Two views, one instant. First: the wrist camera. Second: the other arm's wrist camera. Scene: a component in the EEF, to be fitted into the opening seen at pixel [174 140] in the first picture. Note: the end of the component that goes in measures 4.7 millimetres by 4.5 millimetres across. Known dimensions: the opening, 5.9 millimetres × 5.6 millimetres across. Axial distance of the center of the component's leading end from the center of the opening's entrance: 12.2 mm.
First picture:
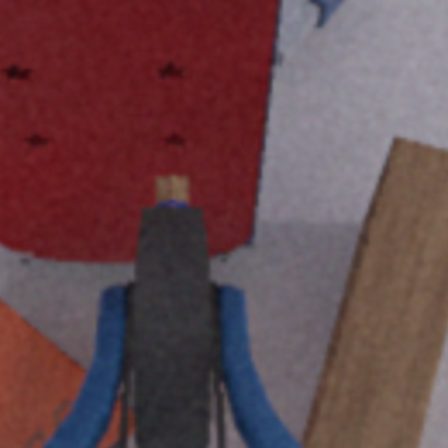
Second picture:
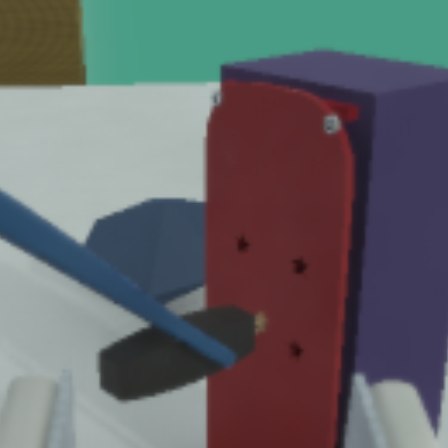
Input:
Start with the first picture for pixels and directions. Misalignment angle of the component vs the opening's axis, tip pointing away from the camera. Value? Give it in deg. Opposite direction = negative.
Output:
-2
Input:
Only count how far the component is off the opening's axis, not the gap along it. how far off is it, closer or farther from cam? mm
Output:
closer, 12.0 mm
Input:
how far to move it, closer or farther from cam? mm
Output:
farther, 12.0 mm
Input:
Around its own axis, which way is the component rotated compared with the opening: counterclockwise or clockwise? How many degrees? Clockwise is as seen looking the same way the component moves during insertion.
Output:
Unclear from this view: somewhere between 35 degrees clockwise and 16 degrees counterclockwise. I'd look again from closer, or from another side.
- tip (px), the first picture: (172, 179)
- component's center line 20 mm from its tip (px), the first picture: (172, 306)
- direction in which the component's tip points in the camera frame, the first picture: [0.00, -0.95, 0.31]
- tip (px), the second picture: (262, 320)
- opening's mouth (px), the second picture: (295, 350)
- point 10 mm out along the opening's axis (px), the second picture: (267, 360)
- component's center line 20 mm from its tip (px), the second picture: (200, 343)
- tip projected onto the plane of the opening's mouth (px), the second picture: (297, 309)
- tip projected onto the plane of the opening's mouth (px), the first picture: (172, 108)
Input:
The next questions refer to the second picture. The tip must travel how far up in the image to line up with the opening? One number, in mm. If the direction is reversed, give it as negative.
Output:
-10.3
